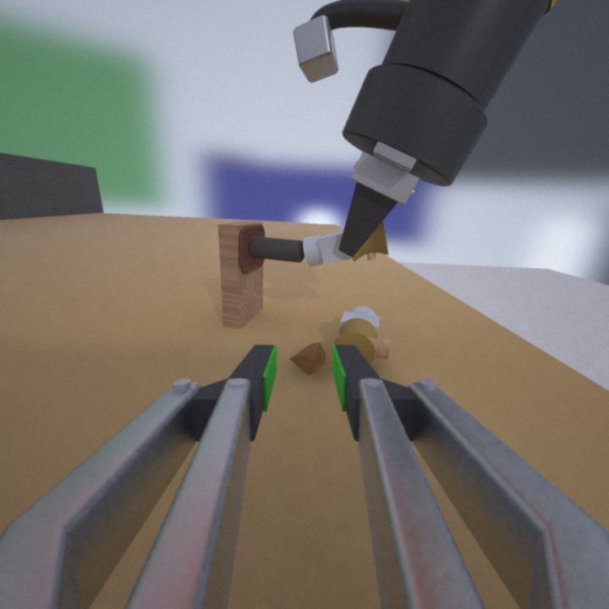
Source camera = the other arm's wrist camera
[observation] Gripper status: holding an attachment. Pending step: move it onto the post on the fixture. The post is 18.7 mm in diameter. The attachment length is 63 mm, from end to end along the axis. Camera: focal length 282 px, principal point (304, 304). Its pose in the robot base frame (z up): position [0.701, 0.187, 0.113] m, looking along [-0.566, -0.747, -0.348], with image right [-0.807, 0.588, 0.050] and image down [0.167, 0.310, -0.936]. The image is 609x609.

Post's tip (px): (303, 251)
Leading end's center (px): (307, 252)
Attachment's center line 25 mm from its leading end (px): (337, 246)
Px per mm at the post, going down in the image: 1.2
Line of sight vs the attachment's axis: 74°
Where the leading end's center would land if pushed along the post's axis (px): (302, 252)
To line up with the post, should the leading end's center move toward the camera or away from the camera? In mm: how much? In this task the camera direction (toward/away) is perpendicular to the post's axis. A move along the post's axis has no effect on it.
Can't tell exactly from this view: somewhere between 6.0 mm toward and 8.0 mm away. A closer look or another angle would help.
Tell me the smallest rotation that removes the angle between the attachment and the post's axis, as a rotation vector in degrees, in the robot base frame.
[-13, -11, 0]
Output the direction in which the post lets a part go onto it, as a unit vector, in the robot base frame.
[0.63, -0.78, 0.00]
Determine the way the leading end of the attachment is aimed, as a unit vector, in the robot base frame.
[0.60, -0.74, -0.29]
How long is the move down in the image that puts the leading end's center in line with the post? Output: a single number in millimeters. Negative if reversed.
-0.1
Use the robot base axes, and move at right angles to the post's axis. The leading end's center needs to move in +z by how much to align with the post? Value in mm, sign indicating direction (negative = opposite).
-0.2
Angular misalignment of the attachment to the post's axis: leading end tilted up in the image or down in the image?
Down
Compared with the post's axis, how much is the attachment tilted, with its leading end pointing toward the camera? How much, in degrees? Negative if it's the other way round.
-3
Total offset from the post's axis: 1.9 mm
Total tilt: 17°
